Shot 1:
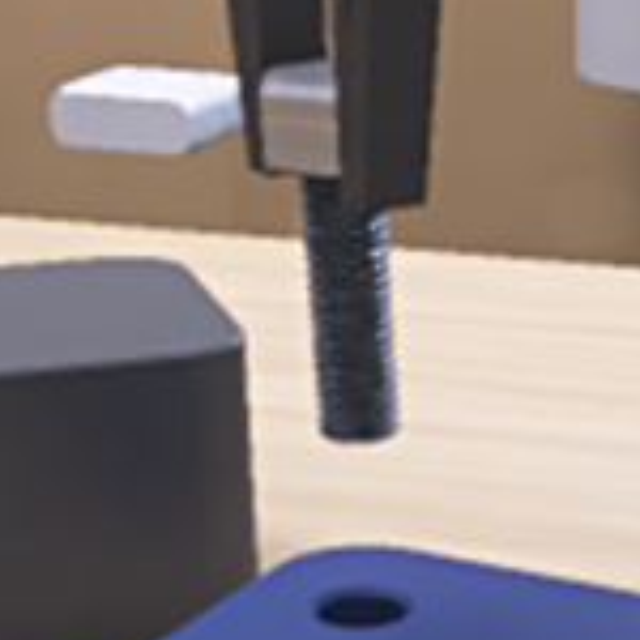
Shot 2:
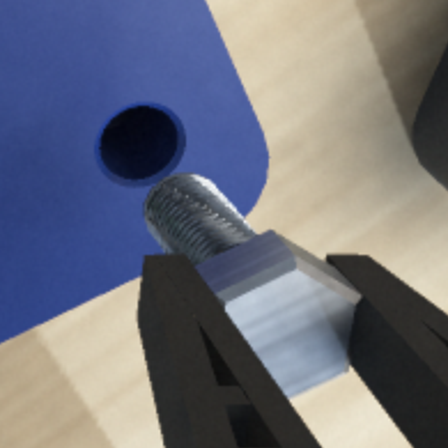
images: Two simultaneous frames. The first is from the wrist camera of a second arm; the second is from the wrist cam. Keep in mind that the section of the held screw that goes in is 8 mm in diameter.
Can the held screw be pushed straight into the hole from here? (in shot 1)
Yes. It's lined up and straight, so push it straight in.
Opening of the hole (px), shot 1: (361, 606)
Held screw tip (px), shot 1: (359, 432)
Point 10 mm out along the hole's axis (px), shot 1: (358, 510)
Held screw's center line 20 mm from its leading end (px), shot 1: (344, 221)
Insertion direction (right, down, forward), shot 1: [-0.04, 0.91, 0.41]
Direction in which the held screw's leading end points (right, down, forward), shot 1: [-0.01, 0.90, 0.44]
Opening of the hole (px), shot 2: (140, 145)
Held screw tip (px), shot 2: (180, 207)
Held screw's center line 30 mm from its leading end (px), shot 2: (273, 323)
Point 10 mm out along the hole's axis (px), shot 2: (163, 176)
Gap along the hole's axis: 18 mm
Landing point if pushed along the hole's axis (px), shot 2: (138, 148)
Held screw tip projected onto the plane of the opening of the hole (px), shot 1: (365, 606)
